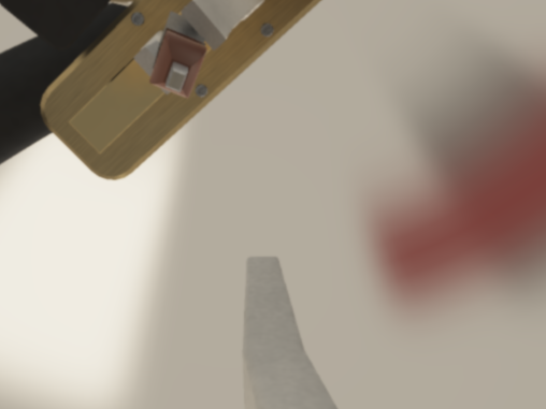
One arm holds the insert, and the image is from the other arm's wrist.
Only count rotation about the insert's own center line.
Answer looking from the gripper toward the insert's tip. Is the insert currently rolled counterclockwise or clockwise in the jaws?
clockwise
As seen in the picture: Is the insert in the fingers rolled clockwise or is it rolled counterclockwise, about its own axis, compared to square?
counterclockwise
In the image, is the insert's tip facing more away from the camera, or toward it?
toward
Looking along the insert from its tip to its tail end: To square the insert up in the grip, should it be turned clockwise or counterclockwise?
clockwise
